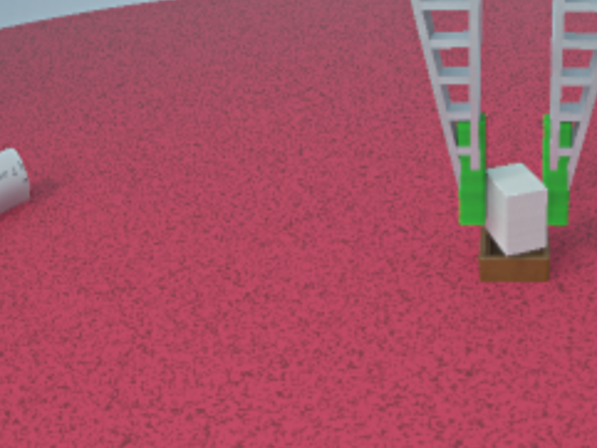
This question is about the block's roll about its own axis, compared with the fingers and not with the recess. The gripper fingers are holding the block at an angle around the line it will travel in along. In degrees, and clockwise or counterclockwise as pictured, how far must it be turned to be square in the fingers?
23 degrees, clockwise
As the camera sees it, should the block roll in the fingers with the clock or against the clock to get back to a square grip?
with the clock
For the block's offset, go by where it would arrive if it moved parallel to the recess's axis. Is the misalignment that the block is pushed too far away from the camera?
No
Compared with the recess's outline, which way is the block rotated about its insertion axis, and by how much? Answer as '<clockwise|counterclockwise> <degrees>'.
counterclockwise 23
